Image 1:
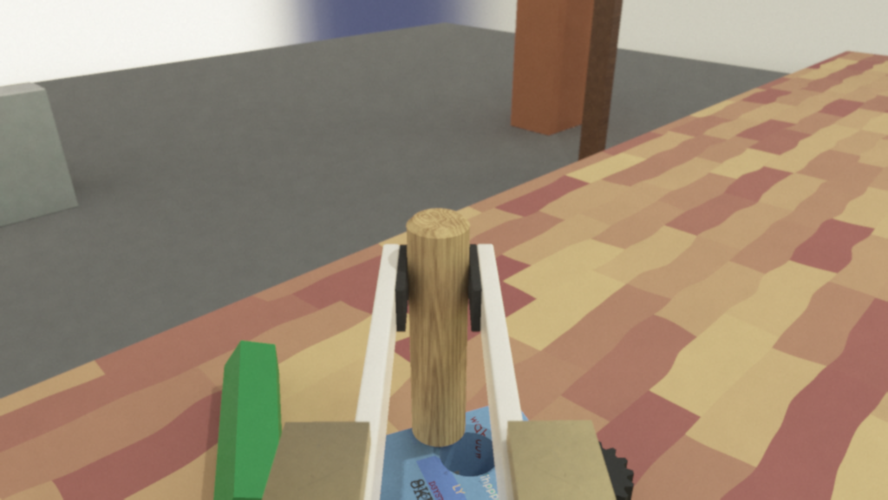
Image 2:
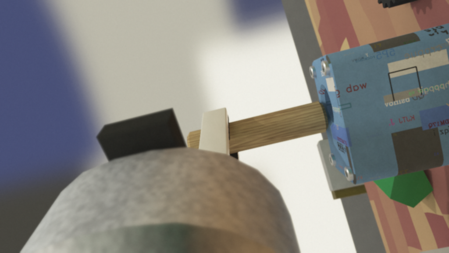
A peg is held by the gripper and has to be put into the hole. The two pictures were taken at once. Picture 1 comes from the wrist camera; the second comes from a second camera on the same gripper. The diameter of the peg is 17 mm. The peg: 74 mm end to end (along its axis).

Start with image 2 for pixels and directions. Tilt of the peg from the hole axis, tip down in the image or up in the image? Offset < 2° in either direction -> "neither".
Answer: neither
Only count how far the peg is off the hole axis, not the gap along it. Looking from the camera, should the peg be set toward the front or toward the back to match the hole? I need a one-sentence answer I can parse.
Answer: It should be set toward the front.
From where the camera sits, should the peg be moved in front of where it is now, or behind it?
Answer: in front
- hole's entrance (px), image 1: [469, 449]
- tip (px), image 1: [438, 431]
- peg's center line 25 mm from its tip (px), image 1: [438, 368]
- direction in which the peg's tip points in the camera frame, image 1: [0.00, 0.89, 0.46]
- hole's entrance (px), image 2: [326, 106]
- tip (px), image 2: [324, 115]
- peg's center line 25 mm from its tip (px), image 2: [278, 126]
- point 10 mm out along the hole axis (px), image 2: [306, 110]
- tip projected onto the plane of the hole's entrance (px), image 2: [324, 115]
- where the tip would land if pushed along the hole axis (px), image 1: [438, 431]
